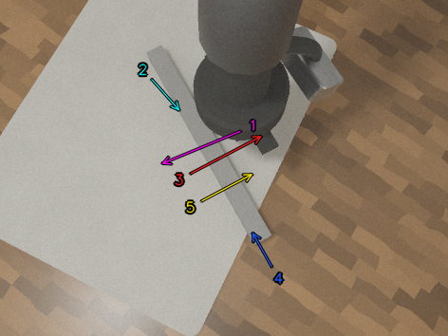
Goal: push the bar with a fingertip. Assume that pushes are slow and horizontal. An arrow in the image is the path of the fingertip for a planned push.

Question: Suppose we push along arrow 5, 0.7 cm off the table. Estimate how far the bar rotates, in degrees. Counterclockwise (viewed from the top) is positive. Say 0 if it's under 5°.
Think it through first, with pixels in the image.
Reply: The push goes from [201, 200] to [251, 174].
In the image, it goes mostly right.
The center of mass is at [206, 141].
The push's line passes below the center of mass.
Pushing right, below the center of mass, turns it counterclockwise.
Answer: 17
